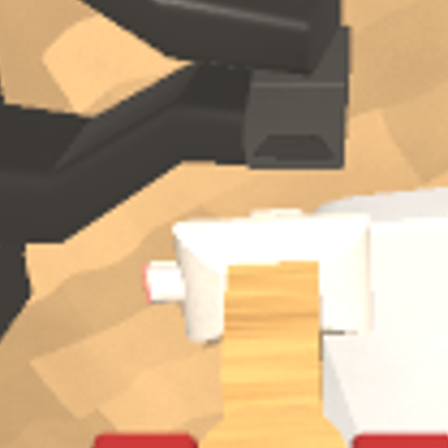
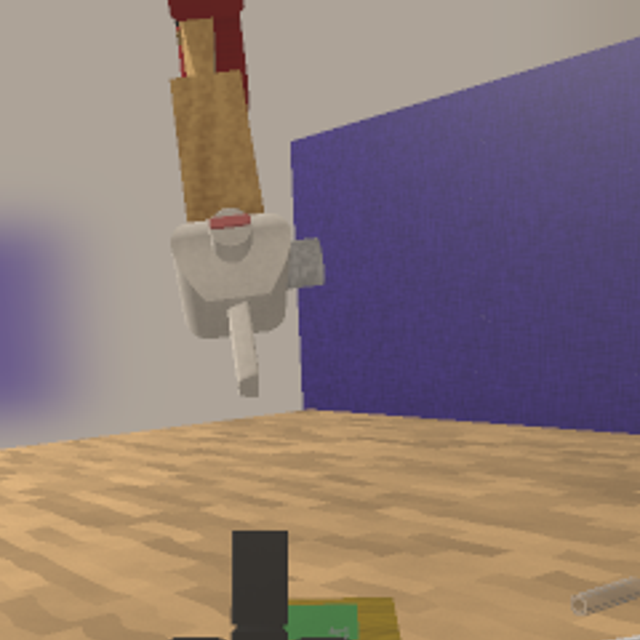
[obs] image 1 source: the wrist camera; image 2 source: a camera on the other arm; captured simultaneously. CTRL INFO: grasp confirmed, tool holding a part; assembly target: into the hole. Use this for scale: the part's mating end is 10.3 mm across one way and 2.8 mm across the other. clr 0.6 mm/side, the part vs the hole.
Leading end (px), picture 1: (276, 218)
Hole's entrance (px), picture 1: (293, 148)
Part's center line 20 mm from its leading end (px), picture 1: (275, 292)
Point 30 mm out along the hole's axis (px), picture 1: (279, 274)
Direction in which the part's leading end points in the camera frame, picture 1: [-0.06, -0.58, 0.81]
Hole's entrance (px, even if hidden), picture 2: (260, 536)
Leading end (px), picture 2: (249, 387)
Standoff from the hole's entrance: 20 mm
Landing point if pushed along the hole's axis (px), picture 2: (248, 535)
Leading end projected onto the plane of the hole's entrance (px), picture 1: (286, 139)

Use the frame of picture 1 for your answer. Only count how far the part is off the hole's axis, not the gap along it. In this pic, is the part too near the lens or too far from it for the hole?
Too near

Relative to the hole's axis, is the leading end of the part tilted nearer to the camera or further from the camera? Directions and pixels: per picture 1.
Further

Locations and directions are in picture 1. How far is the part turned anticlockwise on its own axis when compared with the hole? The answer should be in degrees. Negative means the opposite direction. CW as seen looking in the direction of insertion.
1

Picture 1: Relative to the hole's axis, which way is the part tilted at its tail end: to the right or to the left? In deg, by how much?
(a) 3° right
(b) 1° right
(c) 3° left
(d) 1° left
a

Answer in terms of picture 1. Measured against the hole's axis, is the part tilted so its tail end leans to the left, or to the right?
Right

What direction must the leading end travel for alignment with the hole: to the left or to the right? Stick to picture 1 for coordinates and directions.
Right

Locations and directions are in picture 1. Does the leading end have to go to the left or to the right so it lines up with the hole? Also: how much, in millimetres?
1 mm right
